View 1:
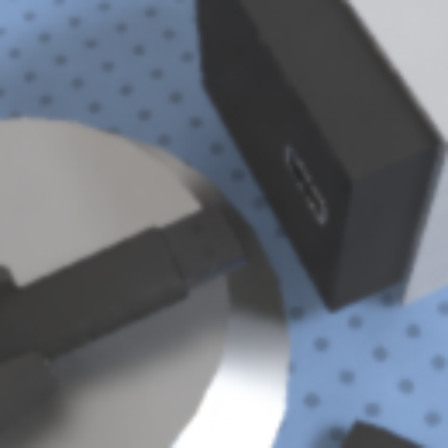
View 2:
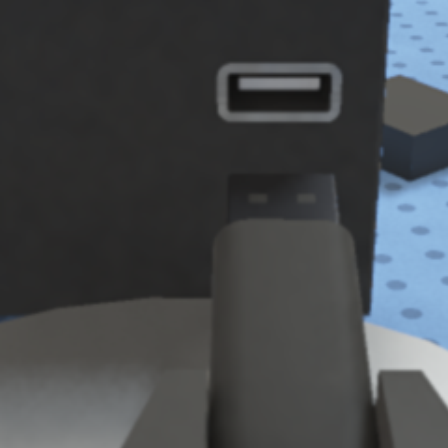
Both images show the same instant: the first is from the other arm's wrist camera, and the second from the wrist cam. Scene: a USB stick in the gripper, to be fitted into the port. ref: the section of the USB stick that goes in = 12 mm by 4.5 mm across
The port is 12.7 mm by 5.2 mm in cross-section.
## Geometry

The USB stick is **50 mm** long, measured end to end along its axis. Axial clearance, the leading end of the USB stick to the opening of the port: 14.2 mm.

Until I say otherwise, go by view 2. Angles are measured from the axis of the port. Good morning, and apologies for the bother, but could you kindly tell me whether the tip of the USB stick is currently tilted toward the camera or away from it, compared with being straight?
Toward
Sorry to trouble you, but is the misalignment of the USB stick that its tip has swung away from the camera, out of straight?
No
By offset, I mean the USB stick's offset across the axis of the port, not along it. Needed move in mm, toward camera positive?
6.3 mm
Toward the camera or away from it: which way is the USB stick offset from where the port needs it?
Away
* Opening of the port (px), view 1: (305, 184)
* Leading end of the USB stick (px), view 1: (233, 232)
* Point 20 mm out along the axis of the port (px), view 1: (202, 228)
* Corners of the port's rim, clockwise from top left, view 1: (289, 149), (323, 205), (321, 220), (289, 165)
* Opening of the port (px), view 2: (279, 92)
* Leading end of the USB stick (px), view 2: (280, 190)
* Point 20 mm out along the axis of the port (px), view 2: (284, 160)
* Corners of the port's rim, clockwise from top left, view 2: (226, 72), (332, 72), (330, 113), (226, 113)
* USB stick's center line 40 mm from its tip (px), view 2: (291, 417)
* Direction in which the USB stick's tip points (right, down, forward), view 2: [0.00, -0.60, 0.80]
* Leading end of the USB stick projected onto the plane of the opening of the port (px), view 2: (277, 141)
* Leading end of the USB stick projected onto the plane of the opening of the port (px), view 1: (304, 201)
